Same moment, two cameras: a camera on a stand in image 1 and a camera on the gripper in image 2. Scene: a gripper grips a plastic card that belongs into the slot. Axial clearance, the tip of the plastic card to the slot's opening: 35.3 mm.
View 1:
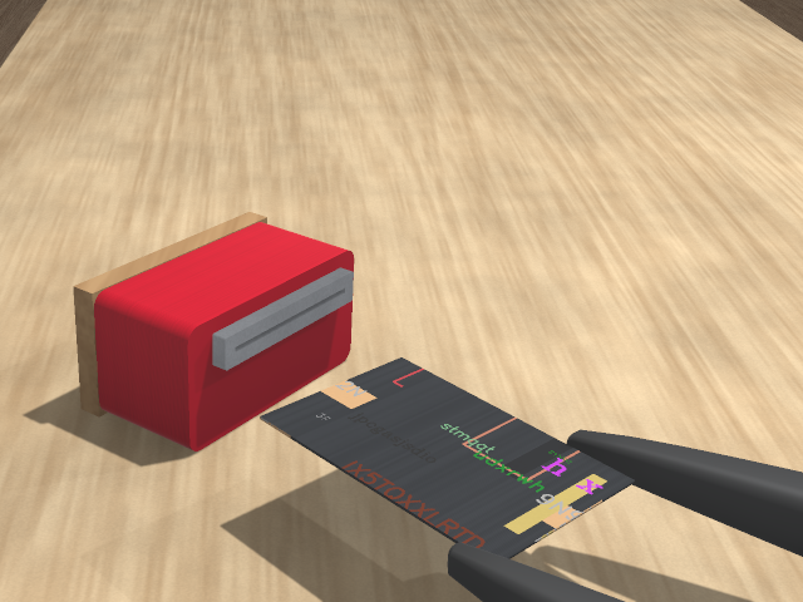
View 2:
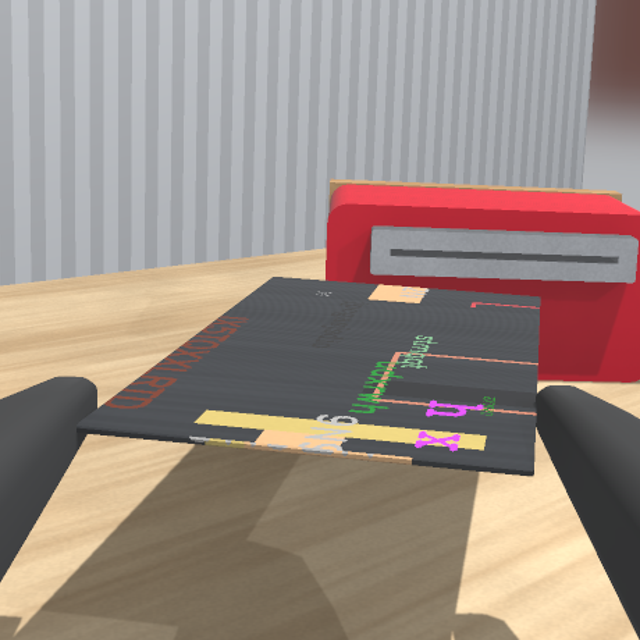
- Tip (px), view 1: [333, 386]
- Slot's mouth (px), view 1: [293, 318]
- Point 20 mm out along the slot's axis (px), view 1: [344, 337]
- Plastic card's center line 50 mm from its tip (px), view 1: [461, 459]
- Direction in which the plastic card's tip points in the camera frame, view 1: [-0.71, -0.34, 0.62]
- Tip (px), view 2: [405, 288]
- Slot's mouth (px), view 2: [505, 256]
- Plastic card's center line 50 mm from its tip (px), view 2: [357, 360]
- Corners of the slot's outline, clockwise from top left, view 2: [393, 249], [616, 256], [615, 263], [392, 256]
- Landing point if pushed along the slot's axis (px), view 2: [396, 254]
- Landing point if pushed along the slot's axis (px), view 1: [238, 349]

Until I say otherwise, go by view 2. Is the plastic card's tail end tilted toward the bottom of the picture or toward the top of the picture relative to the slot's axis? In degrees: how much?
0°

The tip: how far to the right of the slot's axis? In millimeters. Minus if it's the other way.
-25.9

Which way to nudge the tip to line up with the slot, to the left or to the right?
Right

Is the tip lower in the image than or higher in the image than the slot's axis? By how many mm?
Higher, 0.8 mm

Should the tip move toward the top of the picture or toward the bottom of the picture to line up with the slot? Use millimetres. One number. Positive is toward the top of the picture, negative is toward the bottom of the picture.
-0.8

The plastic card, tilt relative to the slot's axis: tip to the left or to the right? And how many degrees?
Right, 11°

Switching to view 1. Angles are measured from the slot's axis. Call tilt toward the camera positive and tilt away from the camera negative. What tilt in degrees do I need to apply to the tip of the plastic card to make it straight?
+9°

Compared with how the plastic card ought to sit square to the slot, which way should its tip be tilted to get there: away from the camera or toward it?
Toward it
